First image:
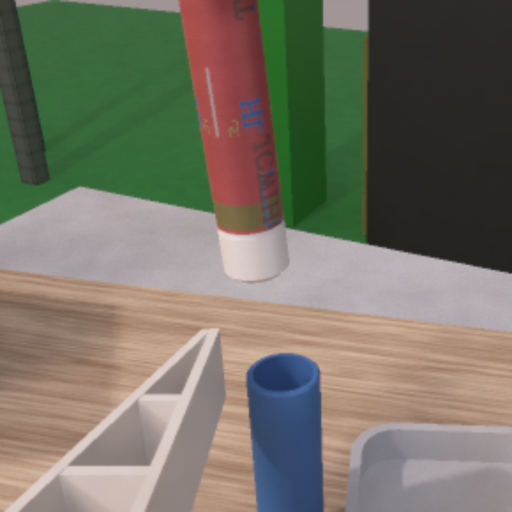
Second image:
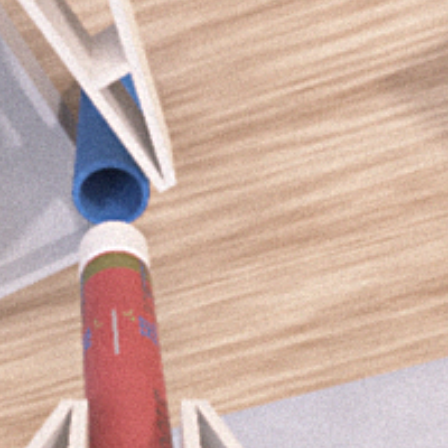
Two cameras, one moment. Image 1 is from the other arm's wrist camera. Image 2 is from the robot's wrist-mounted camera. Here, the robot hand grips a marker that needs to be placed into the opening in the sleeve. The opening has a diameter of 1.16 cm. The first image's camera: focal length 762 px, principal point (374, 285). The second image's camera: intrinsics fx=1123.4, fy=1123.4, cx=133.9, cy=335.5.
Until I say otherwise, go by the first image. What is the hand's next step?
Swing the marker's tail end 3.9° right, pivoting on its leading end. Move the marker 3.4 mm right and 2.8 mm farther from the camera. Then slide it straight in.
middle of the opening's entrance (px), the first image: (283, 372)
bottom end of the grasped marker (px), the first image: (257, 270)
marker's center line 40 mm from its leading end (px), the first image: (222, 28)
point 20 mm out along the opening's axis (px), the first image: (278, 280)
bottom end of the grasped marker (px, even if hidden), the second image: (112, 248)
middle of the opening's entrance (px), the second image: (110, 195)
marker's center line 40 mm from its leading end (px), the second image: (126, 406)
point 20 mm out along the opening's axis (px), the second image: (108, 257)
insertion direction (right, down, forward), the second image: [0.00, -0.61, 0.79]
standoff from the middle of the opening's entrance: 23.8 mm
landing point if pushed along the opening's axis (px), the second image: (115, 174)
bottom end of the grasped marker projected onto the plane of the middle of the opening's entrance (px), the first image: (265, 382)

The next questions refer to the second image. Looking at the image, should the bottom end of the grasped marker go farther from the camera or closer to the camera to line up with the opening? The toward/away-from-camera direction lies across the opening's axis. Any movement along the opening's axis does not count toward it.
farther

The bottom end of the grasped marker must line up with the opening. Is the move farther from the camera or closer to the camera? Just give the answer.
farther
